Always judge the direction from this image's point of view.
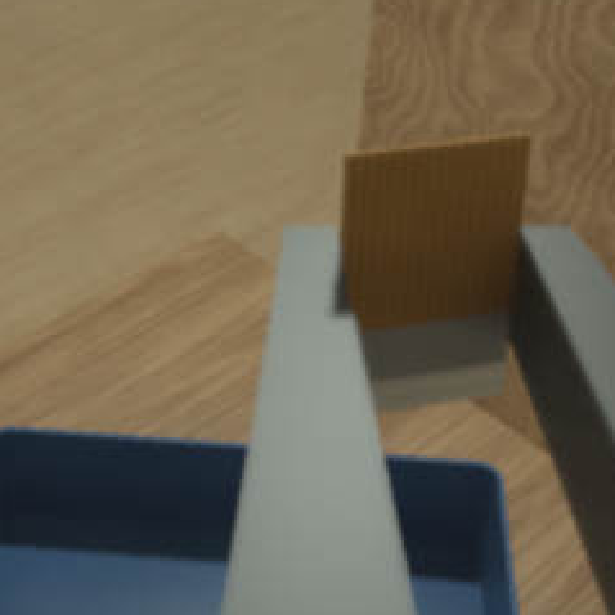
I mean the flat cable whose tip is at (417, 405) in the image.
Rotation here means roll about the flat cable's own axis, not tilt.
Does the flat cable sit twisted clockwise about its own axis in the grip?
No
